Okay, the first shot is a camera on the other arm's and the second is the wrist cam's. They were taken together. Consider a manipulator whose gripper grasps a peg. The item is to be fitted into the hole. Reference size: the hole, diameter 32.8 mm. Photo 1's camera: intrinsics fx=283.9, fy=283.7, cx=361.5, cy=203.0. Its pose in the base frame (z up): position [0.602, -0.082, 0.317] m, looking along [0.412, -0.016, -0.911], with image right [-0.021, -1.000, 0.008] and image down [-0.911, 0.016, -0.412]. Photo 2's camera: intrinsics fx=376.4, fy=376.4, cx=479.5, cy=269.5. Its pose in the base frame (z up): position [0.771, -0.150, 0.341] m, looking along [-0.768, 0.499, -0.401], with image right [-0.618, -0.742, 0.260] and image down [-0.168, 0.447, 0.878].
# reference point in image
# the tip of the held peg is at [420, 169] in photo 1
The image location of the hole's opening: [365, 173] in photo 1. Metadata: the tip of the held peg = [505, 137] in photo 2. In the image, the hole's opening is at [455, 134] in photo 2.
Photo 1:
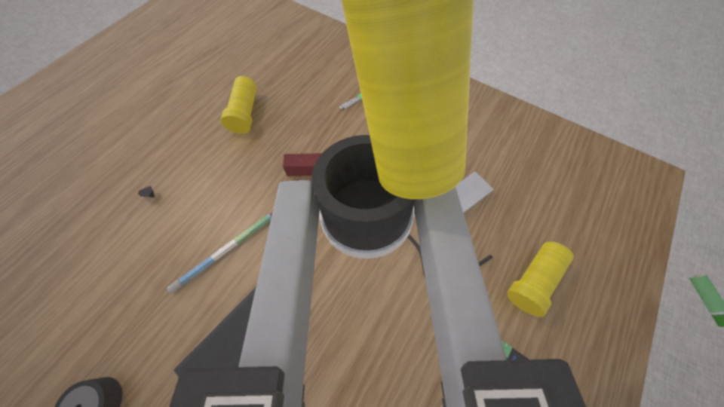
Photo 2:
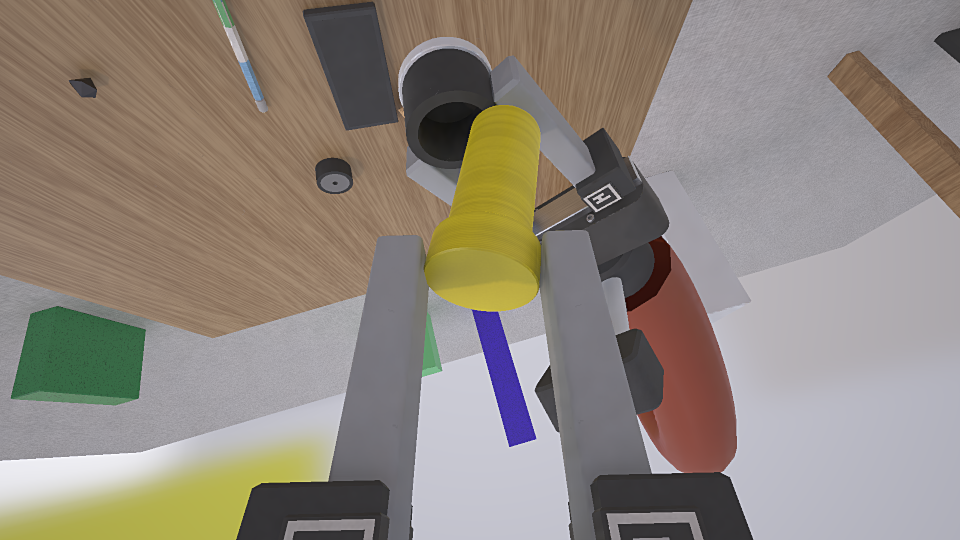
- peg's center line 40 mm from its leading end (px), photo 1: [410, 45]
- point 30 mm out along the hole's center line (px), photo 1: [363, 115]
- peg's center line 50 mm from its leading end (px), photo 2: [489, 228]
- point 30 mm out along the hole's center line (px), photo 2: [464, 185]
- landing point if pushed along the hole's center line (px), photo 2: [499, 117]
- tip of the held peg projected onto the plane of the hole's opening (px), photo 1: [415, 189]
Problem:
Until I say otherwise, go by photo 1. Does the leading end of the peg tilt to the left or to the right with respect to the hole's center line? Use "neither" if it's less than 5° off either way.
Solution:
right
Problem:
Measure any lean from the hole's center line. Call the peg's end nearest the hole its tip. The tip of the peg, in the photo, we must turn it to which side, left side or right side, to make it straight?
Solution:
left
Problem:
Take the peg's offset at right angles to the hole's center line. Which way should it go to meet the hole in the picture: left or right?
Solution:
Left
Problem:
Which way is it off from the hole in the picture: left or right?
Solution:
Right
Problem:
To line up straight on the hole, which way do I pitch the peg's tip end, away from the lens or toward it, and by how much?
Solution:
Away from the lens, 13.7°
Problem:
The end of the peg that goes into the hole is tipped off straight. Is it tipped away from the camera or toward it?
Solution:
toward
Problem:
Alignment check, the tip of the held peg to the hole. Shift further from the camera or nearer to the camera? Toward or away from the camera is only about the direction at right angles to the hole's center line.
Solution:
further
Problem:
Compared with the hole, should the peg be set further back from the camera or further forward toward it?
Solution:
Further back
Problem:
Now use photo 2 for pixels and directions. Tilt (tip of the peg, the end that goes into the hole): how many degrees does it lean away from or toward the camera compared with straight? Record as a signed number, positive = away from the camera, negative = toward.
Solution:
8.2°
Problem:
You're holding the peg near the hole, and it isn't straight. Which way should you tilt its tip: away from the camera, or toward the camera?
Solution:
toward
